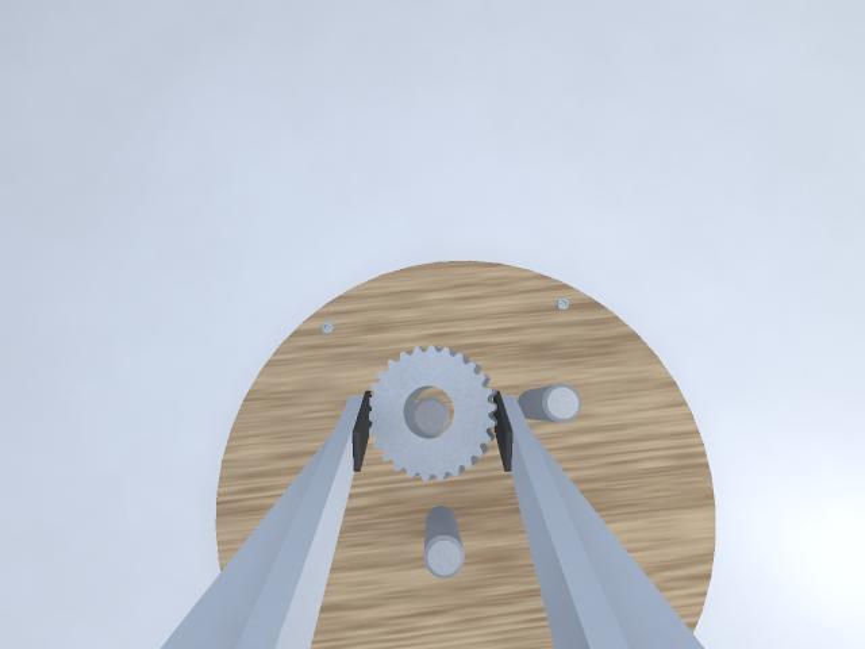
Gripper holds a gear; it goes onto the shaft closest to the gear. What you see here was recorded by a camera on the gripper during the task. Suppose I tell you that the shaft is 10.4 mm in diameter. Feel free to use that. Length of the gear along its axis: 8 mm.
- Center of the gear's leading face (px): (436, 411)
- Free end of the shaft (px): (430, 416)
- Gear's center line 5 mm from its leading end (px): (431, 411)
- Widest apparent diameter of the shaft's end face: 32 px
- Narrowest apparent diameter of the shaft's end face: 31 px
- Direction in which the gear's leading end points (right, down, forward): [0.24, 0.15, 0.96]
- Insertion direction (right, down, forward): [0.00, 0.16, 0.99]
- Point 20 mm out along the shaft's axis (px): (429, 417)
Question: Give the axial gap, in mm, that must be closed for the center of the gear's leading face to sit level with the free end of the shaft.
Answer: Can't tell exactly when looking along the axis: roughly 3 to 18 mm. A side view would help.
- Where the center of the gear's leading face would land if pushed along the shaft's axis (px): (436, 411)
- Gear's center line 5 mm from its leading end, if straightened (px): (436, 411)
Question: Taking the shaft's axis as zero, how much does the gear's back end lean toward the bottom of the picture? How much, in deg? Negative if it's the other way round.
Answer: 1
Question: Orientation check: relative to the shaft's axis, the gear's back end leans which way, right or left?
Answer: Left
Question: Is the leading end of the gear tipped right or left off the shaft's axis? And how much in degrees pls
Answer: 14 deg right
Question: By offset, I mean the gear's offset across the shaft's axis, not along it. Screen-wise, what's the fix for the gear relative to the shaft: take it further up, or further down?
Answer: Take it further down on the screen.
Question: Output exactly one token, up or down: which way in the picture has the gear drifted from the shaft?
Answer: up
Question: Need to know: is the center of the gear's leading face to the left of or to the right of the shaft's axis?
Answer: Right
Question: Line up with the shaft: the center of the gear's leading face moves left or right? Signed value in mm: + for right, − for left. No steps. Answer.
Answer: -1.7
